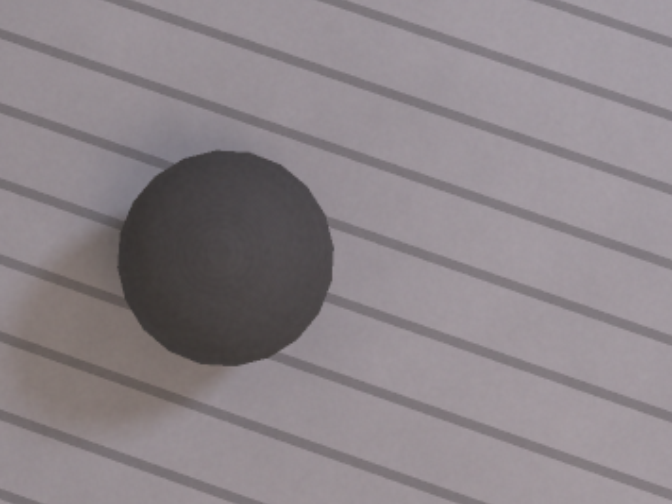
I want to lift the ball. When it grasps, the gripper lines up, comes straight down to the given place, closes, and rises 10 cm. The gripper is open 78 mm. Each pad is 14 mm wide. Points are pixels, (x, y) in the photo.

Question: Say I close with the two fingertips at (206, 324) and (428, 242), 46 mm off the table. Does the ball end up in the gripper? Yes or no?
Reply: No
